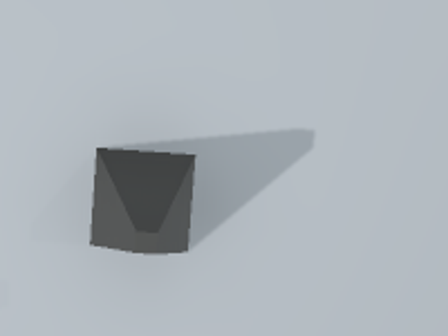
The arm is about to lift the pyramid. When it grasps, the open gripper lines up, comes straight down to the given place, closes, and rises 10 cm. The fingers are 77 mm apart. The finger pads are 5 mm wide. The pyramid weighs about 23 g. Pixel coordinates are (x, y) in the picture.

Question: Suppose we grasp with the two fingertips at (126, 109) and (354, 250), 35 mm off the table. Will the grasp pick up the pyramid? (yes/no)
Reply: no
